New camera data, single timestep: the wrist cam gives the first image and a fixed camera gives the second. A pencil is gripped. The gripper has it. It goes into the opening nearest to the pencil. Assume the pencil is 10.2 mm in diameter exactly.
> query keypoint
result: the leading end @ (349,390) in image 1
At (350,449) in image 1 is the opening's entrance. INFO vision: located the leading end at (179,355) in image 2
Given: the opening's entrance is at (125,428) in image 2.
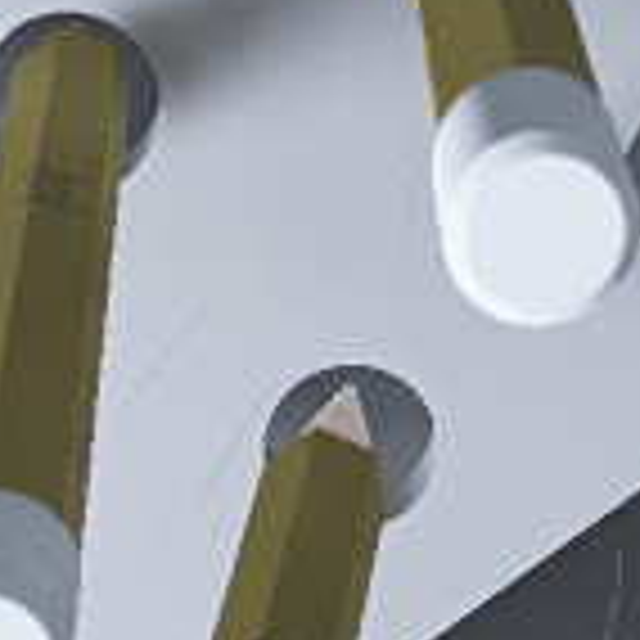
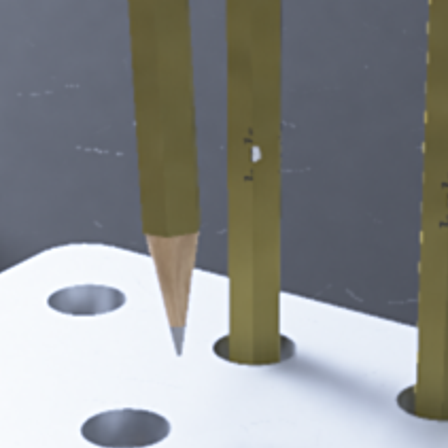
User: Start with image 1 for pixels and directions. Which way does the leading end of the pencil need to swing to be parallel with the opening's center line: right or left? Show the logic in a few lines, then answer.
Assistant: Leading end at (349,390)
30 mm back along its center line: (313,531)
If it were straight, that would be at (359,529)
The difference has a component of 46.1 px left
At about 13.38 px/mm, that's 46.1 / 13.38 = 3.4 mm
Its back end leans asin(3.4 / 30) = 7° that way, so its leading end points right
So: left
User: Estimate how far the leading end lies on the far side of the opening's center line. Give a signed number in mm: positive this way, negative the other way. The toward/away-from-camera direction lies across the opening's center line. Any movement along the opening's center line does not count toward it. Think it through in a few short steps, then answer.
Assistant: Image 1: leading end at (349,390), opening at (350,449)
Image 2: leading end at (179,355), opening at (125,428)
Let g be the gap along the axis, d the offset away from image 1's camera, and s the offset to the right in image 1
s ≈ 0.3 mm
In image 1 it looks -4.7 mm out along the axis: 0.36 g + 0.93 d = -4.7
In image 2 it looks 11.8 mm out along the axis: 0.89 g - 0.14 d - 0.43 s = 11.8
Solving: g = 11.9 mm, d = -9.7 mm
So: -9.7
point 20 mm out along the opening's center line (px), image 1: (356,537)
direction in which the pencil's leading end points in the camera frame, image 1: [0.14, -0.53, 0.83]
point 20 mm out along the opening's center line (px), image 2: (122,318)
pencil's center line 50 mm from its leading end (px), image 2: (161,52)
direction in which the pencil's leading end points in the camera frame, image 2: [0.05, 0.94, 0.34]
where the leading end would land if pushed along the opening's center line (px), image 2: (180,419)
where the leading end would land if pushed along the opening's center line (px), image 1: (346,342)
